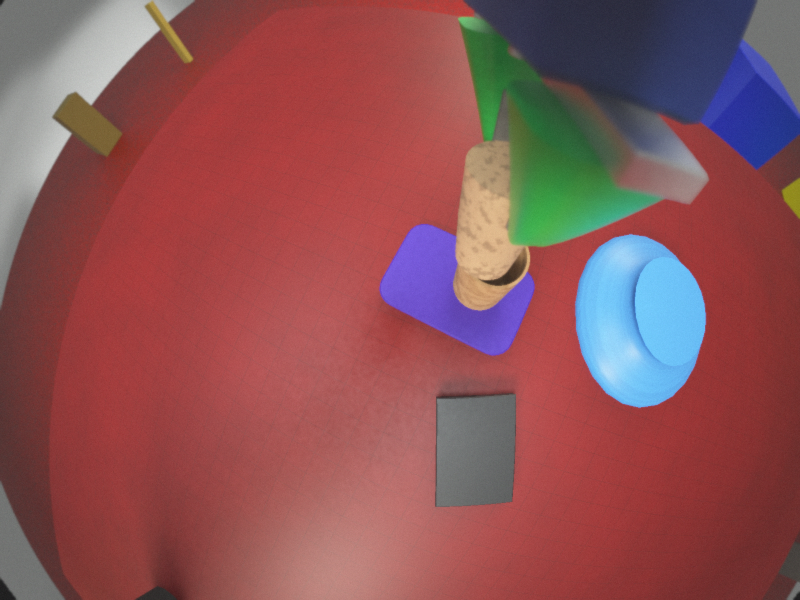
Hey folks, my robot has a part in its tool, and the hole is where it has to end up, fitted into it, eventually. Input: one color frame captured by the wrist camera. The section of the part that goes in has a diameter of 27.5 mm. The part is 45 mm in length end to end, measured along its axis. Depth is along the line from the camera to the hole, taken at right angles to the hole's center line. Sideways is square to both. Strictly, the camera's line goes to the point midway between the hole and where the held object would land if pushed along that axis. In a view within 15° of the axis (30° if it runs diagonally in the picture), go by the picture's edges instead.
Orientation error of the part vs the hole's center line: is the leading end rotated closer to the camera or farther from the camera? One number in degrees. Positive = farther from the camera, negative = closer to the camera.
-15.0
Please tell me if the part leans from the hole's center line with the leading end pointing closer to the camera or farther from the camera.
closer
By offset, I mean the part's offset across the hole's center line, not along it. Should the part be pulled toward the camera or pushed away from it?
pushed
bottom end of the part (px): x=483, y=255
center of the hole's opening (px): x=496, y=254
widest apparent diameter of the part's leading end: 57 px
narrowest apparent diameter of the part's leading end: 45 px
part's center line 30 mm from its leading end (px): x=501, y=203
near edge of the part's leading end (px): x=471, y=275
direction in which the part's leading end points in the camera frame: [0.00, 0.47, 0.88]
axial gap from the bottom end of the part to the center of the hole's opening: 4.7 mm
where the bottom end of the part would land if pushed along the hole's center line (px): x=481, y=258
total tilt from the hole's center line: 15.4 deg
